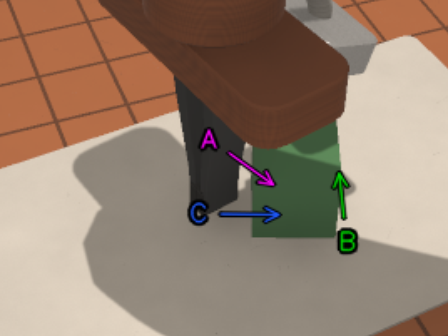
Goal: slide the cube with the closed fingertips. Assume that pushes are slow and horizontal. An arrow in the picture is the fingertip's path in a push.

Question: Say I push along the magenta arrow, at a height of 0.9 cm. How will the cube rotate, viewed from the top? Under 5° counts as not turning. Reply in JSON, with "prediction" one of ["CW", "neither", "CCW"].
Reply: {"prediction": "neither"}
